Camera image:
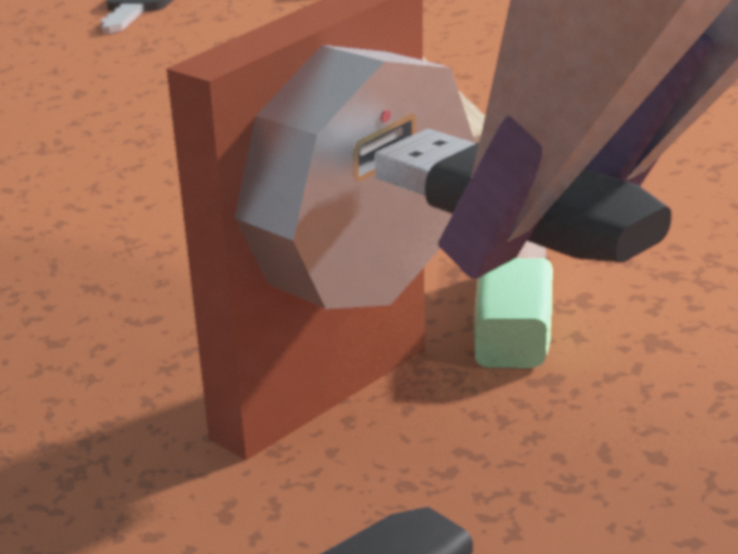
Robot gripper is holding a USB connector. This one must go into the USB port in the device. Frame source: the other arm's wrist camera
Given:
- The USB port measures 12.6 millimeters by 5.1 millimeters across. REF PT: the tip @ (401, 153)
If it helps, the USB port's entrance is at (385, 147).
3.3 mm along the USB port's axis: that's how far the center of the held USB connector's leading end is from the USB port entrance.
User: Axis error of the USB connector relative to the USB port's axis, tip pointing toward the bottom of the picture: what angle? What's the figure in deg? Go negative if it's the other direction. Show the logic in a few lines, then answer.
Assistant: Tip at (401, 153)
30 mm back along its center line: (552, 203)
If it were straight, that would be at (558, 200)
The difference has a component of 4.4 px toward the bottom of the picture
At about 7.18 px/mm, that's 4.4 / 7.18 = 0.6 mm
Its rear end leans asin(0.6 / 30) = 1° that way, so its tip points toward the top of the picture
=> -1
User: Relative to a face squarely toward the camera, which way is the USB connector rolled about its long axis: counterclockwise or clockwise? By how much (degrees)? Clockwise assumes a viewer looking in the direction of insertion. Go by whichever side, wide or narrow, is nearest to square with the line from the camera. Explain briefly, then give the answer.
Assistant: Across its tip, its midline runs from (401, 166) to (401, 139)
Square to the camera, that would run from (395, 166) to (406, 139)
So it's rolled about 31° counterclockwise
=> 31 deg counterclockwise
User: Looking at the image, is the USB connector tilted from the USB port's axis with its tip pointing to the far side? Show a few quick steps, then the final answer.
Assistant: Tip at (401, 153)
30 mm back along its center line: (552, 203)
If it were straight, that would be at (558, 200)
The difference has a component of 4.0 px to the near side
At about 3.74 px/mm, that's 4.0 / 3.74 = 1.1 mm
Its rear end leans asin(1.1 / 30) = 2° that way, so its tip points to the far side
=> yes
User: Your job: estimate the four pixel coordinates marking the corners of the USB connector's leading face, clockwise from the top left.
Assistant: (373, 152), (427, 127), (427, 154), (374, 178)
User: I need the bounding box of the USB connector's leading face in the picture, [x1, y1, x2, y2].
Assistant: [373, 127, 427, 178]
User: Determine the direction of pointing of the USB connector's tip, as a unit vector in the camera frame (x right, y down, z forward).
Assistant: [-0.57, -0.42, 0.71]
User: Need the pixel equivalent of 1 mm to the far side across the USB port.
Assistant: 3.9
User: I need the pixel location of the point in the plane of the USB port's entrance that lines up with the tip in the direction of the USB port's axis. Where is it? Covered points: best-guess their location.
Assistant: (385, 148)
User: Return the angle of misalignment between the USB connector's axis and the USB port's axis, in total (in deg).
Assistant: 2
